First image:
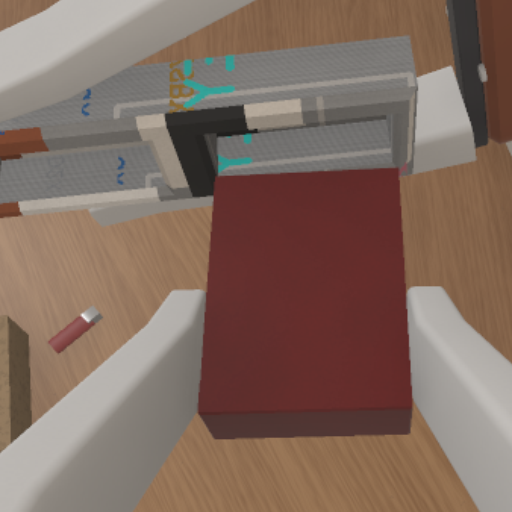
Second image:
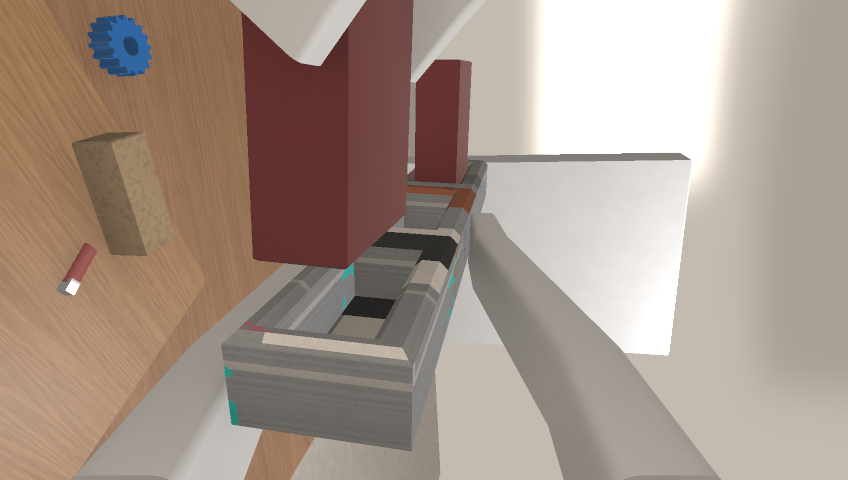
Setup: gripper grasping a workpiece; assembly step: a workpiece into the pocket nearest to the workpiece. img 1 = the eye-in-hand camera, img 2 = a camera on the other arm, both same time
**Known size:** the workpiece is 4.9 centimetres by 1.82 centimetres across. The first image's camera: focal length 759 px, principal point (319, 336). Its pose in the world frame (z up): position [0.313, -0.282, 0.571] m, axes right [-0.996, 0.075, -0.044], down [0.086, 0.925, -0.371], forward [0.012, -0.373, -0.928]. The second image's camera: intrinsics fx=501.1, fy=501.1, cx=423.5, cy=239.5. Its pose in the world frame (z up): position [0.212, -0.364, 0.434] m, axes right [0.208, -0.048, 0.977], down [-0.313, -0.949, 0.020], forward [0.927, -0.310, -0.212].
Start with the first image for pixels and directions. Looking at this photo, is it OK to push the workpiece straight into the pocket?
No. Tilt the workpiece's back end 4.1° right, pivoting on its leading end. Shift the workpiece 1 mm left and 3 mm towards the camera. Then push it straight in.

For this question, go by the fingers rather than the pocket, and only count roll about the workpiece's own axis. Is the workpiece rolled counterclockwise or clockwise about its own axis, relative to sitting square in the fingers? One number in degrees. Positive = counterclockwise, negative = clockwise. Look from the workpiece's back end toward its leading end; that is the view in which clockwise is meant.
3.6

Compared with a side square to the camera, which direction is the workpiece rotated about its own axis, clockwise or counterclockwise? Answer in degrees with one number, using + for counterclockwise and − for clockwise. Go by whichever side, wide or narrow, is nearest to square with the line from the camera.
5.3

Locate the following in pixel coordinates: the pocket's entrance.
(302, 154)

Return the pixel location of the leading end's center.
(309, 191)

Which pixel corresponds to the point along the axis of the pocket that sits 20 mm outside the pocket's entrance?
(306, 213)

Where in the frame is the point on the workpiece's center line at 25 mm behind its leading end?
(308, 269)

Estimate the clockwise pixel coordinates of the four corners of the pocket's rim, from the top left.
(203, 139), (394, 119), (393, 167), (218, 186)

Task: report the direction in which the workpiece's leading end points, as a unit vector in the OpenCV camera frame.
[0.00, -0.90, 0.44]

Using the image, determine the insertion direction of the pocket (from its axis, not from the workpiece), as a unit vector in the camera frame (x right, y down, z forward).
[-0.07, -0.90, 0.43]

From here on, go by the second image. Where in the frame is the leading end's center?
(343, 234)

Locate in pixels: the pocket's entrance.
(360, 275)

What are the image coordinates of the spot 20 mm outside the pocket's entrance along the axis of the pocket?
(358, 192)

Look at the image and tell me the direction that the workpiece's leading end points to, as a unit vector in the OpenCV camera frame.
[-0.04, 0.96, 0.26]

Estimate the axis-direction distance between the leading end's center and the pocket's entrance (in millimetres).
10

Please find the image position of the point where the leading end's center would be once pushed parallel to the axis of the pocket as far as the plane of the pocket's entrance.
(345, 275)

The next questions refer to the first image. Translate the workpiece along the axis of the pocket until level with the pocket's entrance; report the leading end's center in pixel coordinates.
(306, 161)

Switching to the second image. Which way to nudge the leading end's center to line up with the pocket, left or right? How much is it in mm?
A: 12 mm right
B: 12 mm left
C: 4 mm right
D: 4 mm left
C

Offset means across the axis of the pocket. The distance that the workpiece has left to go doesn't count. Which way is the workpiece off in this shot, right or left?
It's off to the left.

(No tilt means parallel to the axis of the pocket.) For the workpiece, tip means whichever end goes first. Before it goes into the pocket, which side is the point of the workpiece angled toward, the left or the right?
It's angled toward the left.

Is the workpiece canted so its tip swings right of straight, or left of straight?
Left
